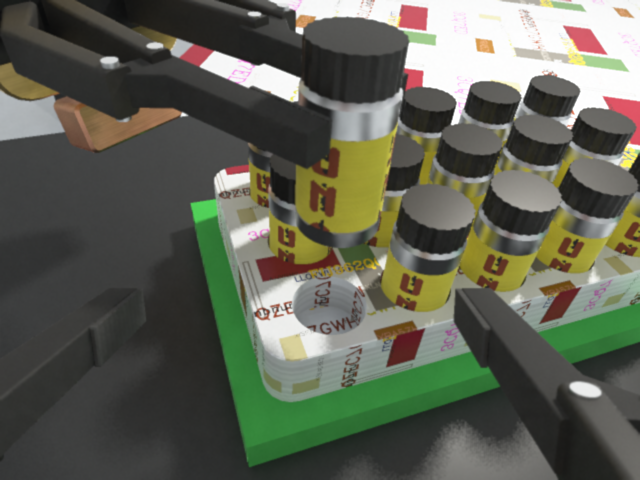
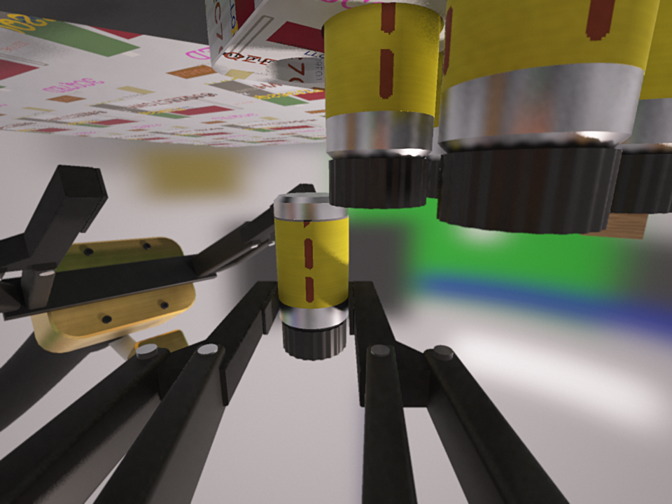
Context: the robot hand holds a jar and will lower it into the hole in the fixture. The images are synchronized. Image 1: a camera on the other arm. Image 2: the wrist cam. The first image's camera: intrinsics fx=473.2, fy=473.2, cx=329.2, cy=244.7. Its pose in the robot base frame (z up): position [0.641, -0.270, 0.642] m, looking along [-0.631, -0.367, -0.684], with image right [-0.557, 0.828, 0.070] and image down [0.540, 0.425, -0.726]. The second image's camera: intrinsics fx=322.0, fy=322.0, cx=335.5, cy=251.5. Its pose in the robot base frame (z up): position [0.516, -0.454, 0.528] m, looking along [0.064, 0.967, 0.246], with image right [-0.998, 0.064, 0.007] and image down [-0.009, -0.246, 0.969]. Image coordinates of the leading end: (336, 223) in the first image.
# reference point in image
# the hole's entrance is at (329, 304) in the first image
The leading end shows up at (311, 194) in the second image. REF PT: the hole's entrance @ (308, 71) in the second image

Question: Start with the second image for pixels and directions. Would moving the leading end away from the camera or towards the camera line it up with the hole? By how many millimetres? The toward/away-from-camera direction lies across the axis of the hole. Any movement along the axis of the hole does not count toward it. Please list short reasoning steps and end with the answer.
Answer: The second image: leading end at (311, 194), hole at (308, 71)
The first image: leading end at (336, 223), hole at (329, 304)
Let g be the gap along the axis, d the offset away from the second image's camera, and s the offset to the right in the second image
s ≈ 0.0 mm
In the second image it looks 40.9 mm out along the axis: 0.97 g + 0.26 d = 40.9
In the first image it looks -0.5 mm across the axis (right is positive): 0.8 d + 0.6 s = -0.5
Solving: g = 42.3 mm, d = -0.6 mm
So: 0.6 mm away
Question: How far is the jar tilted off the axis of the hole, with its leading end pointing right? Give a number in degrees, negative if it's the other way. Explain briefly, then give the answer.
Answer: Leading end at (311, 194)
50 mm back along its center line: (314, 315)
If it were straight, that would be at (314, 315)
The difference has a component of 0.0 px left
At about 2.39 px/mm, that's 0.0 / 2.39 = 0.0 mm
Its back end leans asin(0.0 / 50) = 0° that way
So: 0
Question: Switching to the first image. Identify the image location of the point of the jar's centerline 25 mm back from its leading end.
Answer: (343, 161)
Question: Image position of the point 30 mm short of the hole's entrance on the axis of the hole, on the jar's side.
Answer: (335, 250)
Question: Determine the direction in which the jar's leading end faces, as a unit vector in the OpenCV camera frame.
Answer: [-0.07, 0.73, 0.68]
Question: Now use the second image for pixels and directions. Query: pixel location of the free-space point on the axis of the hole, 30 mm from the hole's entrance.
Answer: (310, 160)
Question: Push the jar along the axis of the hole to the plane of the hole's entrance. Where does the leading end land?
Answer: (308, 71)
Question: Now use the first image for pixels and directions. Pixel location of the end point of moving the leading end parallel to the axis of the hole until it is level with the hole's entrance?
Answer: (328, 303)
